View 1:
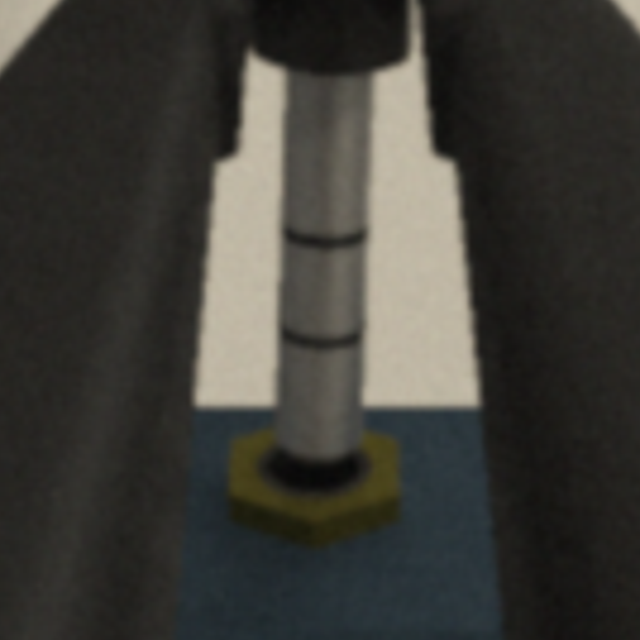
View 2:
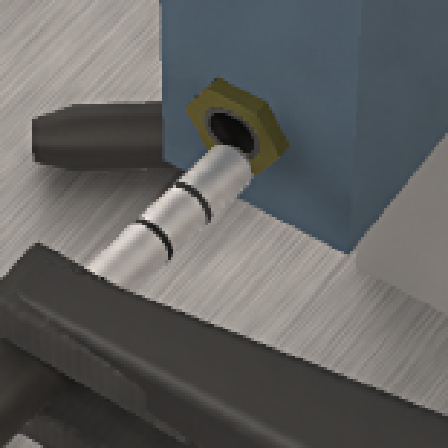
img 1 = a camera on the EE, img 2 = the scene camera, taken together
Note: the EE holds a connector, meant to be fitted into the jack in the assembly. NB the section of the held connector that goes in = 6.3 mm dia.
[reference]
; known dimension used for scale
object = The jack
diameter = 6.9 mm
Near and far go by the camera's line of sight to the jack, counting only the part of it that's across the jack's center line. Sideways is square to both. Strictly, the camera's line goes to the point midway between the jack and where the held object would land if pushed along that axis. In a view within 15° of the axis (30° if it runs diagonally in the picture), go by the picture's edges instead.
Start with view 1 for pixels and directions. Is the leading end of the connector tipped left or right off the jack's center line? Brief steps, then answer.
Leading end at (317, 447)
30 mm back along its center line: (330, 49)
If it were straight, that would be at (314, 62)
The difference has a component of 16.4 px right
At about 14.51 px/mm, that's 16.4 / 14.51 = 1.1 mm
Its back end leans asin(1.1 / 30) = 2° that way, so its leading end points left
=> left
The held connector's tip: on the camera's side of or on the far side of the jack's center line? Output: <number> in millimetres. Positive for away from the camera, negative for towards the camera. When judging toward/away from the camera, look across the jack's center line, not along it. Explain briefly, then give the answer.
View 1: leading end at (317, 447), jack at (314, 466)
View 2: leading end at (237, 160), jack at (232, 133)
Let g be the gap along the axis, d the offset away from view 1's camera, and s the offset to the right in view 1
s ≈ 0.3 mm
In view 1 it looks 1.3 mm out along the axis: 0.85 g + 0.53 d = 1.3
In view 2 it looks 2.7 mm across the axis (right is positive): -0.91 d - 0.42 s = 2.7
Solving: g = 3.5 mm, d = -3.1 mm
=> -3.1
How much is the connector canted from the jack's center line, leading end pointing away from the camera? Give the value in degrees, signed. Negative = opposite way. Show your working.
If it were straight, the connector would be seen about 58° from end-on
It's seen about 63° from end-on
Its back end leans 63 - 58 = 5° away from the camera, so its leading end points towards the camera
=> -5
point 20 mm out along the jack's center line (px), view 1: (311, 219)
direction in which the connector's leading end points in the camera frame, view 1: [-0.02, 0.98, 0.21]
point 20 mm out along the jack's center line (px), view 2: (141, 238)
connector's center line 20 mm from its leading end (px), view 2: (134, 256)
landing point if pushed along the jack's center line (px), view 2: (252, 141)
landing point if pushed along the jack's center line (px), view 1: (318, 489)
